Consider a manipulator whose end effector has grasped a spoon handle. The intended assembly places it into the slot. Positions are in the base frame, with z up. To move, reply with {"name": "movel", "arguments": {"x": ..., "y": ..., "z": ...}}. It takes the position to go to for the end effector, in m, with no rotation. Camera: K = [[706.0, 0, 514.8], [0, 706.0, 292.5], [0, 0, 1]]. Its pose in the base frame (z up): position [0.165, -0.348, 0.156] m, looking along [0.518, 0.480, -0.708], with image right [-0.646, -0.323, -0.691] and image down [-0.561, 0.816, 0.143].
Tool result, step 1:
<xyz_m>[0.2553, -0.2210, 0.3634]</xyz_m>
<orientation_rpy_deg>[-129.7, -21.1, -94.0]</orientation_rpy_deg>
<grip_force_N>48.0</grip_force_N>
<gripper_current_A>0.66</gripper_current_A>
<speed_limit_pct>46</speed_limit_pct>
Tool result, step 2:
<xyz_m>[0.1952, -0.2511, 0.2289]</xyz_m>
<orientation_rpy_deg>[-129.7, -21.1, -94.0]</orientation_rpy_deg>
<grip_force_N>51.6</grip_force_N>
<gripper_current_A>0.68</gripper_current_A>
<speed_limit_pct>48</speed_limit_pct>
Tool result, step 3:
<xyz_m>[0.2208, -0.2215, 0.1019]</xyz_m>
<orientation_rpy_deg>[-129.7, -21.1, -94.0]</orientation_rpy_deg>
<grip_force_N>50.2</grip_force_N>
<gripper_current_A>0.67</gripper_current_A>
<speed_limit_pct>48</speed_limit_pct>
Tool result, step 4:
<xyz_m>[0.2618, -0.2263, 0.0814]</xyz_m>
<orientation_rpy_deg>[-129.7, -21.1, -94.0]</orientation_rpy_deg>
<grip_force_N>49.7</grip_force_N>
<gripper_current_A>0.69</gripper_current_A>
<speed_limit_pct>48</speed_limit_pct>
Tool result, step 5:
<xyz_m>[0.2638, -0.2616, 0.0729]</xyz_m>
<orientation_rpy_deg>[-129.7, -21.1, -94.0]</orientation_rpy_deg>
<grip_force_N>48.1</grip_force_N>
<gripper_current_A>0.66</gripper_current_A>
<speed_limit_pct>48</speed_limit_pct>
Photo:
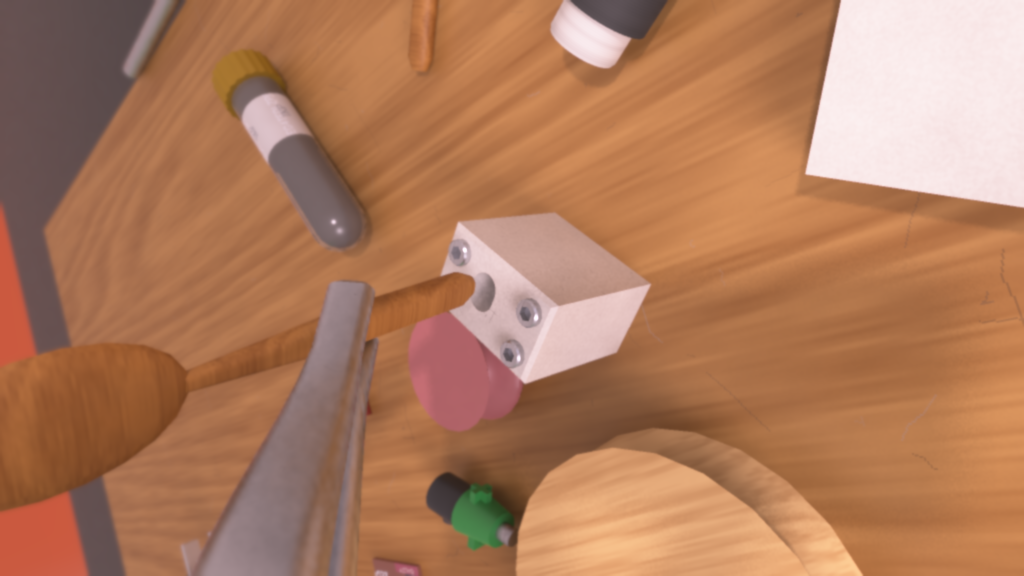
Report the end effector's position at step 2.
[0.1952, -0.2511, 0.2289]
